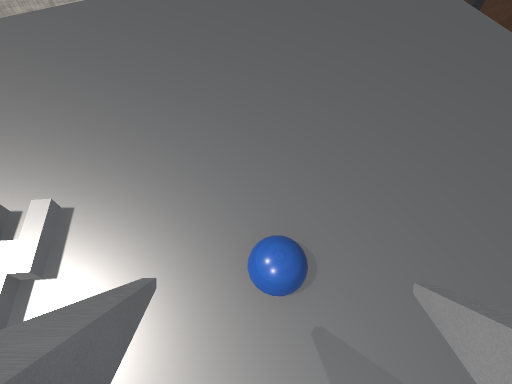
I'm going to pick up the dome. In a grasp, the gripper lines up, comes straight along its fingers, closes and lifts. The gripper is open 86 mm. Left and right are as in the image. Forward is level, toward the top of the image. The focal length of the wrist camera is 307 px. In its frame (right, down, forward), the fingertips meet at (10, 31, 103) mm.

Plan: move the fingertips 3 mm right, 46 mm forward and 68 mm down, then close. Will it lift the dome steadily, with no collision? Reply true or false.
false

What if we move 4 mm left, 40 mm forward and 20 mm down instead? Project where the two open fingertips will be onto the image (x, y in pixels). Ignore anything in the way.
(174, 205) and (362, 209)

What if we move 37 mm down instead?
(179, 304) and (375, 308)

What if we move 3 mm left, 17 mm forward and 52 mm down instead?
(184, 276) and (353, 279)
